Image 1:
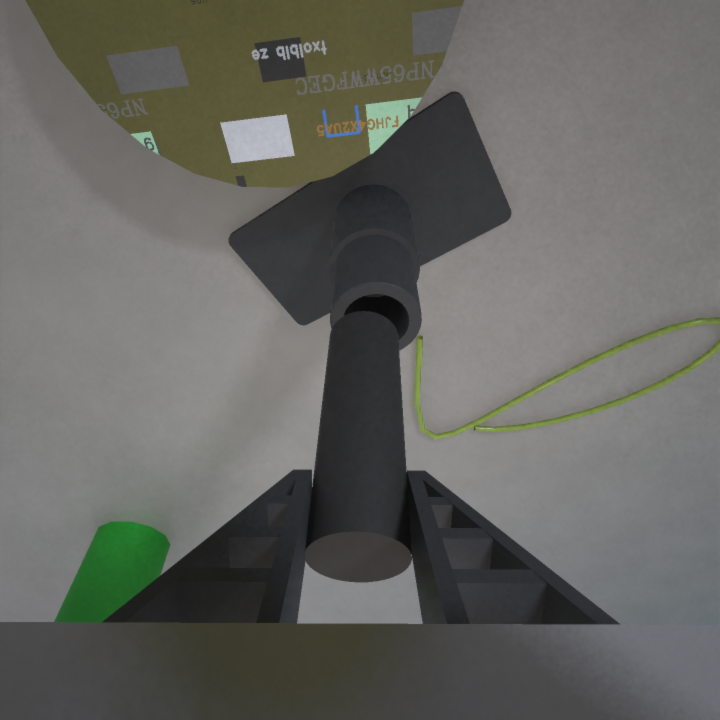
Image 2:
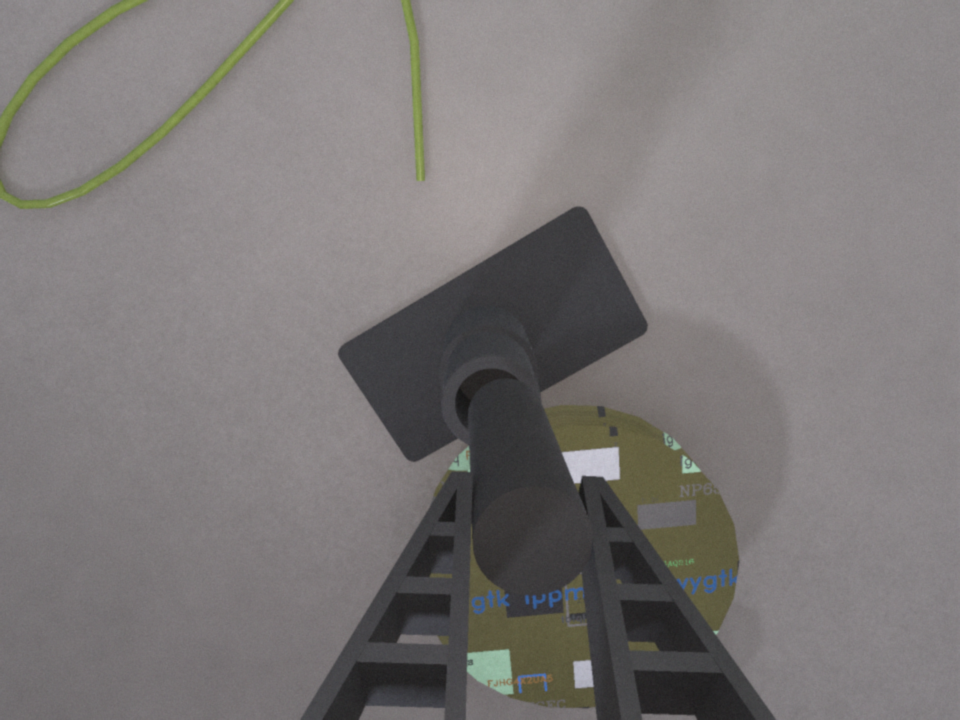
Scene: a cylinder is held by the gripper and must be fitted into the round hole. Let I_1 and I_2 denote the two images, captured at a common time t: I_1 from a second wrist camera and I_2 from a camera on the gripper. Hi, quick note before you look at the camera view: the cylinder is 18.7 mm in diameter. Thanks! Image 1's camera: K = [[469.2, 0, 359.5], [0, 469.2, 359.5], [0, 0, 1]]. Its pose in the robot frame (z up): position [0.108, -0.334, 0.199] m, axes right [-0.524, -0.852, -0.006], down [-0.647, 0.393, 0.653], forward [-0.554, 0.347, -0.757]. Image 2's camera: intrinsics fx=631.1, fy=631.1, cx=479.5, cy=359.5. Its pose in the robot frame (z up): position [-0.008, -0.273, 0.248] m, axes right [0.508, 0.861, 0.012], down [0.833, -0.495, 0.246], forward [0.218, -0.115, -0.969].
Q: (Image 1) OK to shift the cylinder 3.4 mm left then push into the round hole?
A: Not yet. That move goes the wrong way. Move the cylinder 3.4 mm right. Then slide it straight in.
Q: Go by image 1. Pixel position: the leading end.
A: (364, 339)
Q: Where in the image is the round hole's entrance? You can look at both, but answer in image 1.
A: (375, 322)
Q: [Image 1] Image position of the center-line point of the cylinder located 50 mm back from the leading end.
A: (359, 502)
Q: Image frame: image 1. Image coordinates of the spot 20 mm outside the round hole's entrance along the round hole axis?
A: (377, 369)
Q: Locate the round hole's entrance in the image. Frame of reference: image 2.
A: (491, 403)
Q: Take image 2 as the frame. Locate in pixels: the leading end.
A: (505, 414)
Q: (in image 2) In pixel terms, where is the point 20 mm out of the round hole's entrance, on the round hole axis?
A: (493, 430)
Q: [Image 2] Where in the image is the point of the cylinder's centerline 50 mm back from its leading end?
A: (525, 508)
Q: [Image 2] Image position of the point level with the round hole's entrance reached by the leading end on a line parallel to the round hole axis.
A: (504, 404)
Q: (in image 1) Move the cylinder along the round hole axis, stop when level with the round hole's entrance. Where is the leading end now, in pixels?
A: (364, 321)
